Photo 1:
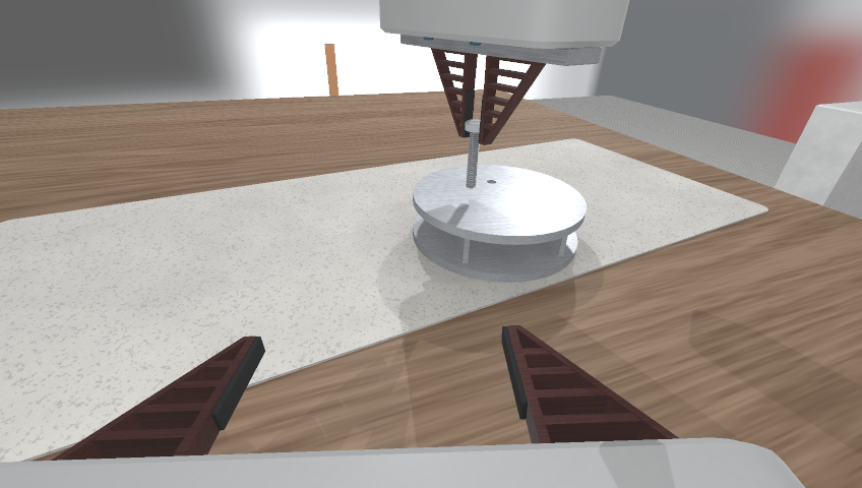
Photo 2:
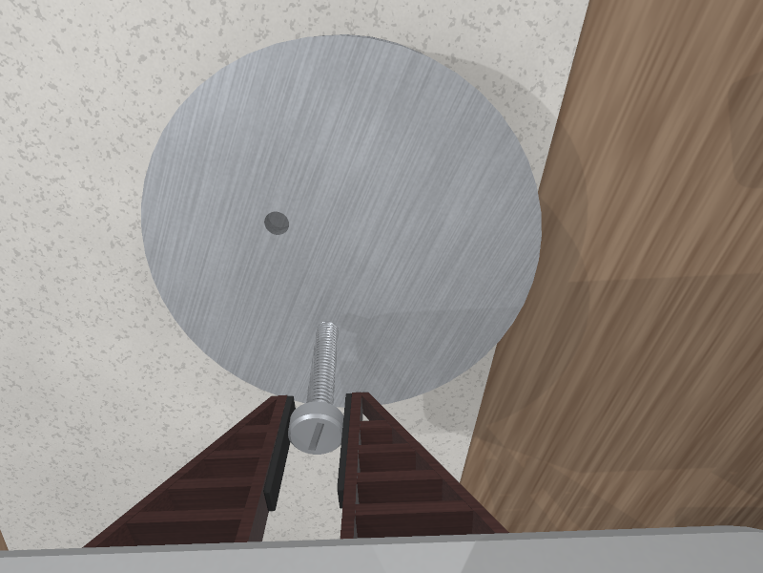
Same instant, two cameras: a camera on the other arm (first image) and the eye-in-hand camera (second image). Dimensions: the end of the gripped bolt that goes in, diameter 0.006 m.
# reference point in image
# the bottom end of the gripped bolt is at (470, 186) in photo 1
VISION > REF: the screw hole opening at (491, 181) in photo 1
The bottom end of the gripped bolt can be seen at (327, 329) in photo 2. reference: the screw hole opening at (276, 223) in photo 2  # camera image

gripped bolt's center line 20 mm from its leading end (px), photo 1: (473, 153)
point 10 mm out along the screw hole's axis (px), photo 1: (493, 167)
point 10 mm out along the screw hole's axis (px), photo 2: (269, 238)
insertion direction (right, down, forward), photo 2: [-0.01, -0.47, 0.88]
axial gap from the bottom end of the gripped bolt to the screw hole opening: 6.9 mm
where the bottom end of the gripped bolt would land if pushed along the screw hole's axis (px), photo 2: (329, 316)
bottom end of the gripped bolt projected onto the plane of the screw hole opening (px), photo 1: (469, 197)
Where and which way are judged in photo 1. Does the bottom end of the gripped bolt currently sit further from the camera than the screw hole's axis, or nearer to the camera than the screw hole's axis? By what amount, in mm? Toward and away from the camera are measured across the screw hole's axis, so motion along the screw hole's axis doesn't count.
27.5 mm nearer
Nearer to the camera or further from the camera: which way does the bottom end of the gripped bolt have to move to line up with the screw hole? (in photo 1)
further
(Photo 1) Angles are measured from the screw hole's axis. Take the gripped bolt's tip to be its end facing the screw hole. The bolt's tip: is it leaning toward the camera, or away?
away
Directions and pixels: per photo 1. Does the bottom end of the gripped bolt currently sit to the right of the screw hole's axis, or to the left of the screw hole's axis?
left
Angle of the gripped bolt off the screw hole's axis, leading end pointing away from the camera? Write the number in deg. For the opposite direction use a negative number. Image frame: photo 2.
-1
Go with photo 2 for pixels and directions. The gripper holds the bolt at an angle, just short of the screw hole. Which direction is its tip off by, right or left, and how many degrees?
Left, 2 degrees
